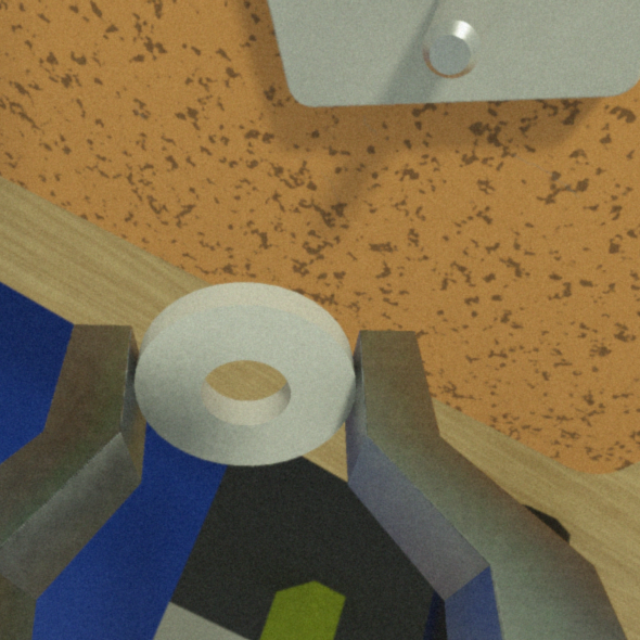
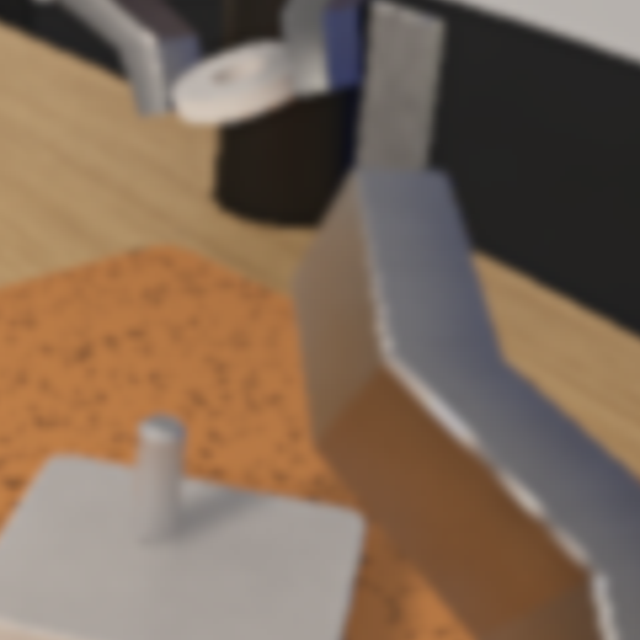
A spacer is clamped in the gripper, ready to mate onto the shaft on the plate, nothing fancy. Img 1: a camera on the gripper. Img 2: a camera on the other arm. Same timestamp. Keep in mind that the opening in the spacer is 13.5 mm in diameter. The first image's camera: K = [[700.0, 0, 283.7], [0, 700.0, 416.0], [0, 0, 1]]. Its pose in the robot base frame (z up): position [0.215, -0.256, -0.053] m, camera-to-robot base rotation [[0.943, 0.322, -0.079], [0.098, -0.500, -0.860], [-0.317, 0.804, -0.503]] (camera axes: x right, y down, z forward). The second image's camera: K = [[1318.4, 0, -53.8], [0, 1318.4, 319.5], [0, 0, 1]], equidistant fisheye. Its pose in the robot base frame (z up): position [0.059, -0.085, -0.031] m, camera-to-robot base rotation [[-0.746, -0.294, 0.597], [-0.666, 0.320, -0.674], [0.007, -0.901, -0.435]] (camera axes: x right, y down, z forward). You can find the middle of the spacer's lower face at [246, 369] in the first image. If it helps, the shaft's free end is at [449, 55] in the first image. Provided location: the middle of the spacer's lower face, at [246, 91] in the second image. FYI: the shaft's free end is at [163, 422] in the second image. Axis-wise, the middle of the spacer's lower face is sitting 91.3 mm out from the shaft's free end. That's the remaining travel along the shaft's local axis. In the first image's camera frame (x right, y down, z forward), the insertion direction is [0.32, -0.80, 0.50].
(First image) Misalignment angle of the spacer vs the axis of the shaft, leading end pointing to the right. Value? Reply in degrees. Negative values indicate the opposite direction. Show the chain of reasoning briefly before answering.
Leading end at [246, 369]
10 mm back along its center line: [245, 416]
If it were straight, that would be at [223, 422]
The difference has a component of 18.8 px to the right
At about 6.83 px/mm, that's 18.8 / 6.83 = 2.8 mm
Its tail end leans asin(2.8 / 10) = 16° that way, so its leading end points to the left
Final answer: -16
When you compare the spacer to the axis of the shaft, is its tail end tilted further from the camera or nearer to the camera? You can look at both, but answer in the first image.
nearer
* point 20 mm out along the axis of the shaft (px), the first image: [429, 109]
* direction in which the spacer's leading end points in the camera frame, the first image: [-0.02, -0.71, 0.70]
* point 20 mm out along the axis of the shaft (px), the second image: [170, 354]
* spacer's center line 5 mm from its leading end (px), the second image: [239, 72]
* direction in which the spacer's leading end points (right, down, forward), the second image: [0.39, 0.84, 0.38]
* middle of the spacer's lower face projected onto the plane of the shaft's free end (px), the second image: [211, 435]
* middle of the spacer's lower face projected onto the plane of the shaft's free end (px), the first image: [388, 51]
